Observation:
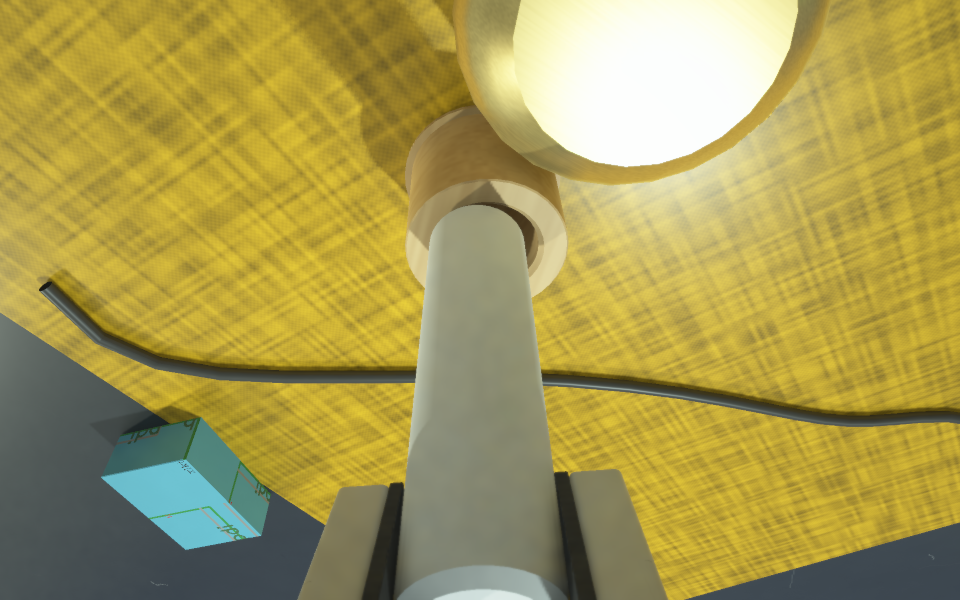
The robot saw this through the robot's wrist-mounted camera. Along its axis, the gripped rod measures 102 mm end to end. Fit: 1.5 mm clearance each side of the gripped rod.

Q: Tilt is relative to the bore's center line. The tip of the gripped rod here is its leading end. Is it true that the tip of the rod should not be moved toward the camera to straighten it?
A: No
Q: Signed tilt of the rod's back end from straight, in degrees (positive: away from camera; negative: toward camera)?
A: -7°
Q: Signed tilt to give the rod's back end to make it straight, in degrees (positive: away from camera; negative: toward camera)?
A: +7°
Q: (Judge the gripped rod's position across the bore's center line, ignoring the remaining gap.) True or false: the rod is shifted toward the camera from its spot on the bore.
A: True
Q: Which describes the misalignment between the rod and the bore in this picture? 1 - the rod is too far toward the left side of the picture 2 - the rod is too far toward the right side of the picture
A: 1
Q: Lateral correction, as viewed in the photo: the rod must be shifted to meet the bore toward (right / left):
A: Right
